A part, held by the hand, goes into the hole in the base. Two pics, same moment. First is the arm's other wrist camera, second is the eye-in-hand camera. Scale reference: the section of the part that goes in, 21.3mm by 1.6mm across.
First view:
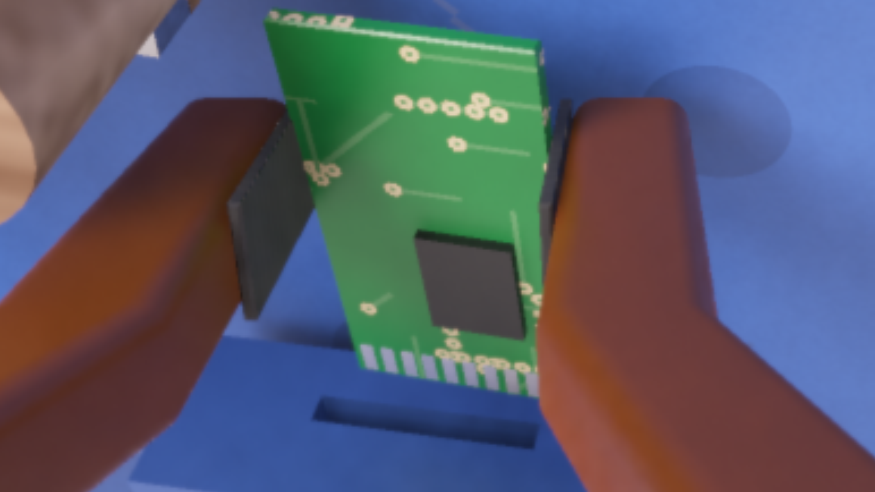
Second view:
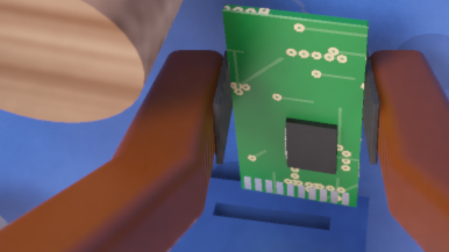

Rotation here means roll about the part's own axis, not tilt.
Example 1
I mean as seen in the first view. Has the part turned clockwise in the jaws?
yes

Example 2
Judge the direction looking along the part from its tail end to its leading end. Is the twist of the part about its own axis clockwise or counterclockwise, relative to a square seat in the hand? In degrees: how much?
clockwise, 11.4°
